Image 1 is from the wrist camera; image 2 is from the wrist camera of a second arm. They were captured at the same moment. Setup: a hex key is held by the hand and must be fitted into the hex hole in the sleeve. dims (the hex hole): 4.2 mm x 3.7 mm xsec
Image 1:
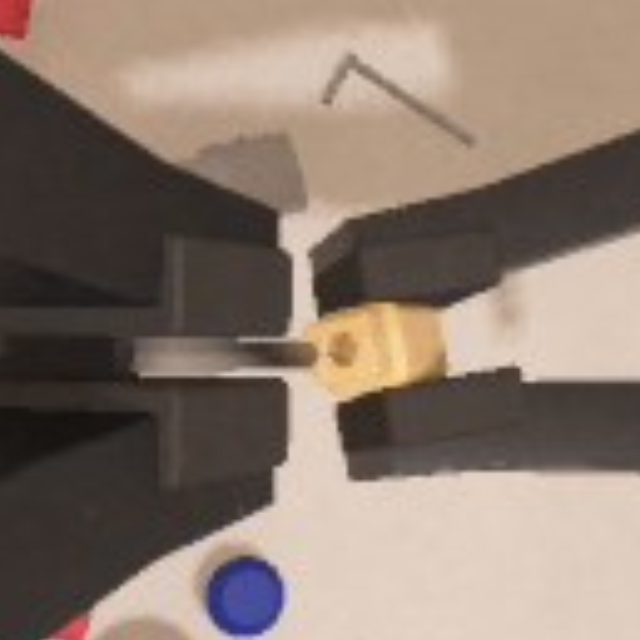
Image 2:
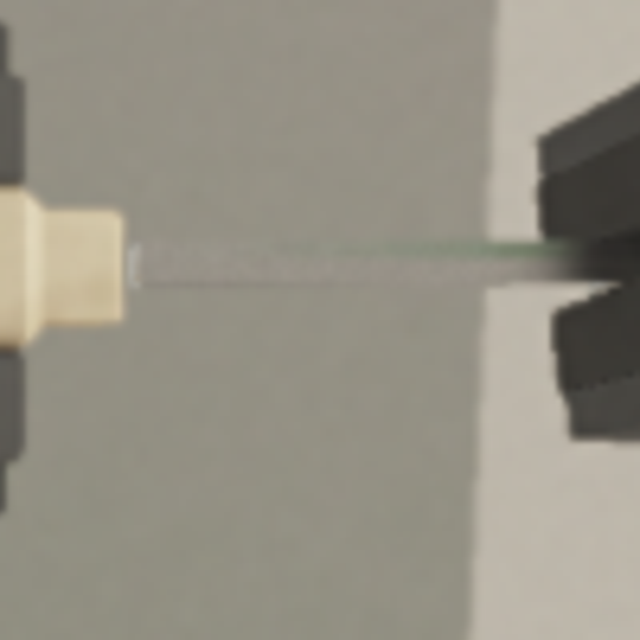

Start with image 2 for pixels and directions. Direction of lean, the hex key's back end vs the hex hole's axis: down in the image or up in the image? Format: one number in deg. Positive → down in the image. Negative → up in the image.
0
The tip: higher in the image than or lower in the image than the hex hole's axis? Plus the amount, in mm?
0 mm
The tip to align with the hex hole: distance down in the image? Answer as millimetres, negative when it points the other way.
0
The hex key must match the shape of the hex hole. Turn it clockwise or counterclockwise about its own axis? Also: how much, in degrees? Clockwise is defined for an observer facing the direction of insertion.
Can't tell exactly from this view: somewhere between 1° counterclockwise and 41° counterclockwise. A closer look or another angle would help.
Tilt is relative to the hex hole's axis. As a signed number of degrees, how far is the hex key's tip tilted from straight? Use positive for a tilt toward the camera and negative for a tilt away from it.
-3°
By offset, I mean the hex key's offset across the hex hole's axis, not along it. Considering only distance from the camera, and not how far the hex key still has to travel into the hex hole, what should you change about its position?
Move it closer to the camera
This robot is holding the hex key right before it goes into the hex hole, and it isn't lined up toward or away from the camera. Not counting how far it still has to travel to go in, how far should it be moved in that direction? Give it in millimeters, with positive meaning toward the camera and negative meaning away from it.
+3 mm
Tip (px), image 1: (305, 355)
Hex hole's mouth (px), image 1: (339, 349)
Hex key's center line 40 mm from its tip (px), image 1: (141, 354)
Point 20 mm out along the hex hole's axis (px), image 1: (264, 350)
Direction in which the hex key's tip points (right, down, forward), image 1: [0.22, 0.03, 0.97]
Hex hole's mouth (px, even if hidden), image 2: (107, 267)
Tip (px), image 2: (132, 264)
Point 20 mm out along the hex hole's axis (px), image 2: (369, 265)
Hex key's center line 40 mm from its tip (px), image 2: (625, 263)
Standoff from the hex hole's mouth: 3 mm
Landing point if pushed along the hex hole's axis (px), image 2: (96, 265)
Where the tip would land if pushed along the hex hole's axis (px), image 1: (315, 355)
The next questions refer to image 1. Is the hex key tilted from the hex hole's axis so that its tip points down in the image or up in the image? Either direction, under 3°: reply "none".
none
